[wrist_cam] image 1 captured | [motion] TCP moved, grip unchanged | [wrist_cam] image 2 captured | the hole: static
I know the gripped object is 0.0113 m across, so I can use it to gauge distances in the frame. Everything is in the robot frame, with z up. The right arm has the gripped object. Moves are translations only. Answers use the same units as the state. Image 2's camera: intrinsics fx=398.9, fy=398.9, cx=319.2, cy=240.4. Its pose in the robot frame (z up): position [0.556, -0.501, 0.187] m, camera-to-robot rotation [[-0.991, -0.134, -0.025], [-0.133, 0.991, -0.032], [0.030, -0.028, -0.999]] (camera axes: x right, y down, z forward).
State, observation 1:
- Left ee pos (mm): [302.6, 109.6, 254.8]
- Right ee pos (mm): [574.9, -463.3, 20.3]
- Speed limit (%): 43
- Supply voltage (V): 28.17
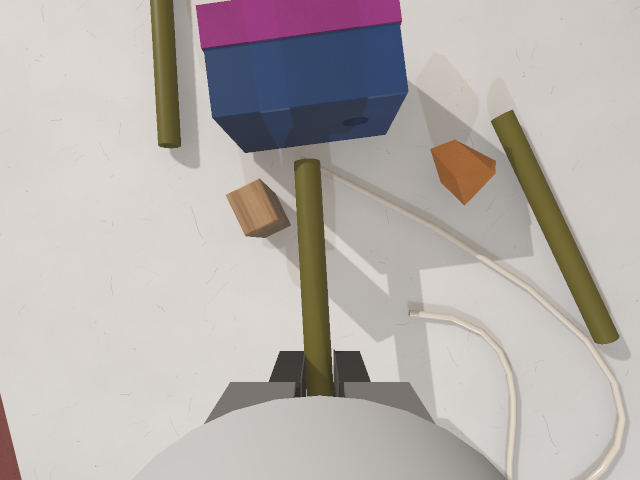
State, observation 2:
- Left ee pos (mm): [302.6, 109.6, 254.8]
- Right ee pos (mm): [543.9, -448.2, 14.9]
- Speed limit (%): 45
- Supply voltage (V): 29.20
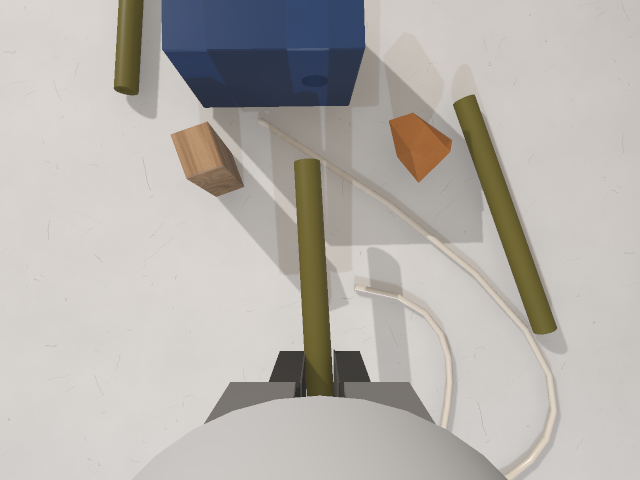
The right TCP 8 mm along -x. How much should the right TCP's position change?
[-8.0, 0.0, 0.0]
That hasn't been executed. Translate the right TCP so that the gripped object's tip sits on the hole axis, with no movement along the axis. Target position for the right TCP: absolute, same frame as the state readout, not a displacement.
[539.6, -448.9, 12.4]
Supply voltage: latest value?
29.20 V
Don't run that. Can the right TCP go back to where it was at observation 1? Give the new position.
[574.9, -463.3, 20.3]
